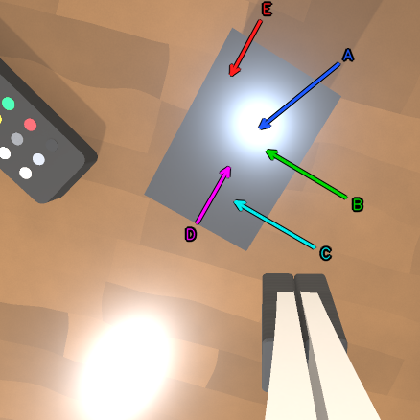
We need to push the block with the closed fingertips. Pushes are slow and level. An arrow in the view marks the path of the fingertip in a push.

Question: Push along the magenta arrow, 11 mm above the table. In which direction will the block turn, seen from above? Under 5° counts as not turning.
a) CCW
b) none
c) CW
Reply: b
